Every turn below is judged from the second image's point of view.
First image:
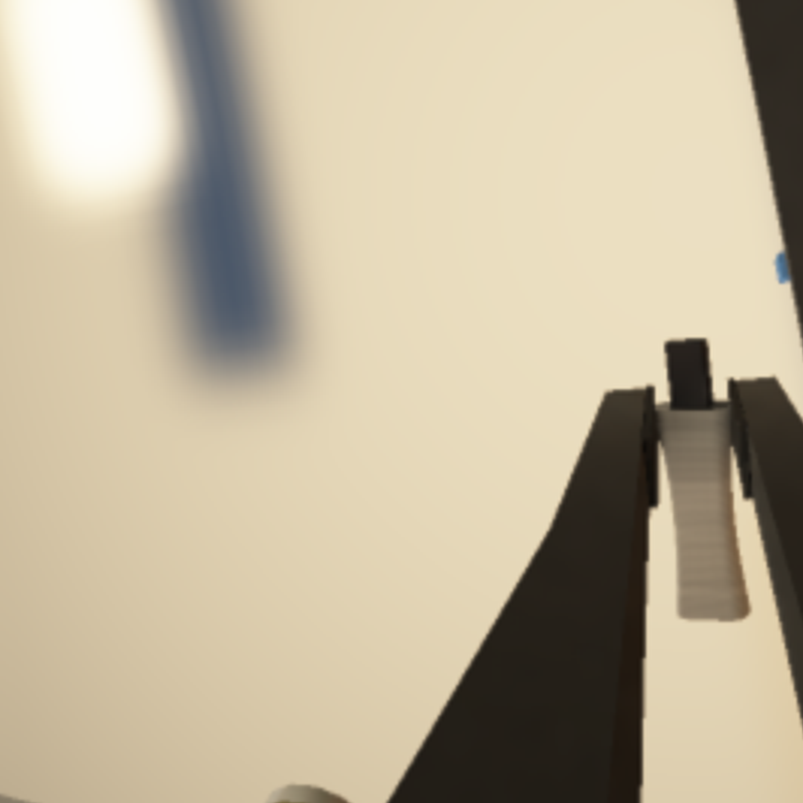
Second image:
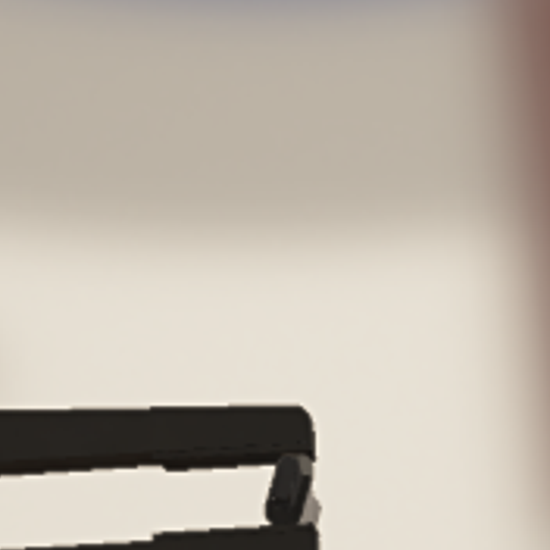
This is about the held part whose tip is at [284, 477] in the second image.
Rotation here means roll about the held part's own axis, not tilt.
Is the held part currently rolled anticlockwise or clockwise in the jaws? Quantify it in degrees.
18 deg clockwise
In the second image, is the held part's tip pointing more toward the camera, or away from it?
toward
